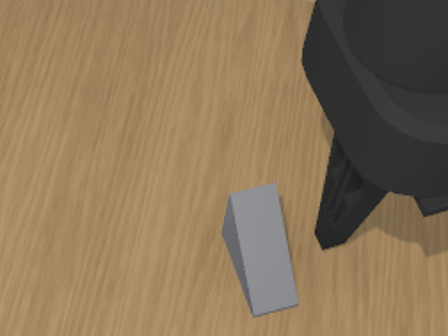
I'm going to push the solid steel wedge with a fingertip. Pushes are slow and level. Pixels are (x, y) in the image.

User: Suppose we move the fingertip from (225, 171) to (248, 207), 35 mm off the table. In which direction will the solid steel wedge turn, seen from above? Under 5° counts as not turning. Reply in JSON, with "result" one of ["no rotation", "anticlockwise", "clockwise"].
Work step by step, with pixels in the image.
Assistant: In the image, it goes mostly down.
The center of mass is at (257, 243). Projected to the push's height, it's at (262, 227).
The push's line passes through the center of mass.
Pushing down, through the center of mass, slides it with almost no turn.
Answer: {"result": "no rotation"}
